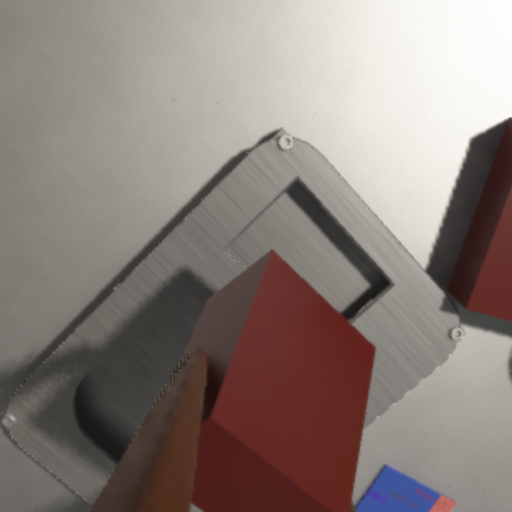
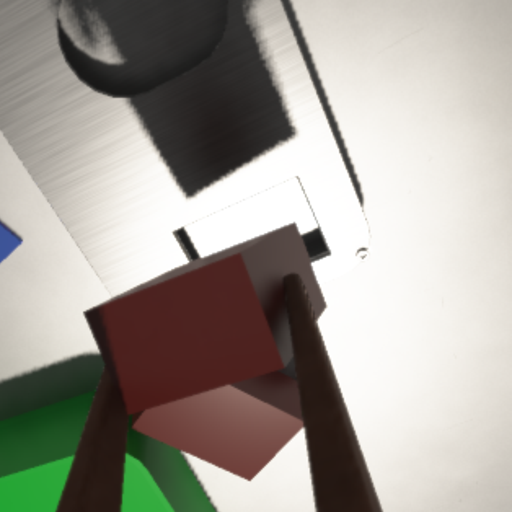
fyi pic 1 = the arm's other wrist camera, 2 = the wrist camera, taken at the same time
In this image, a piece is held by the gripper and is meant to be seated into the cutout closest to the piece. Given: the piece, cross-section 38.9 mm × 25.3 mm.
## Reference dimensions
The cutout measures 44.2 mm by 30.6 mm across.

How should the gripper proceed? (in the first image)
Tilt the piece's back end 12 deg right and 23 deg up in the image, pivoting on its leading end. Shift the piece 6.8 mm right and 6.3 mm up in the image. Then guide it straight in.
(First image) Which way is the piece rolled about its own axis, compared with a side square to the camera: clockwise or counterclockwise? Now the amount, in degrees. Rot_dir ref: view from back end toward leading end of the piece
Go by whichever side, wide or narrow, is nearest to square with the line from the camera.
Clockwise, 32 deg
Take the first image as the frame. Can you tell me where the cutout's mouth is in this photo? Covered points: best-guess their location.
[309, 267]
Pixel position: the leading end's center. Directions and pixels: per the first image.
[291, 323]
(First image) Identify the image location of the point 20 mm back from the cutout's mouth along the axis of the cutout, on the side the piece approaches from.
[313, 281]
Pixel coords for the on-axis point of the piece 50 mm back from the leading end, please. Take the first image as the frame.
[248, 469]
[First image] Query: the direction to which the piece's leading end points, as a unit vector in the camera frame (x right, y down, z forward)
[0.20, -0.70, 0.69]
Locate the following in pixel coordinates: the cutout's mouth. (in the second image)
[252, 243]
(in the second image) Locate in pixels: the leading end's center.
[248, 286]
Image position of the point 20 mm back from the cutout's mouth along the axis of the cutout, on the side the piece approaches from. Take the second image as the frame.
[256, 273]
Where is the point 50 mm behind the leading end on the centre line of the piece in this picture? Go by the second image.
[190, 331]
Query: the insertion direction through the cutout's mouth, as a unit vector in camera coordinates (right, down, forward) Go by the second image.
[0.00, -0.58, 0.81]
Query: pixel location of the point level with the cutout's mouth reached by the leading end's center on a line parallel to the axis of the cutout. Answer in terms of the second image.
[242, 221]
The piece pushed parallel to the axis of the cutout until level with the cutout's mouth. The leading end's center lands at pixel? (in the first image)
[287, 287]
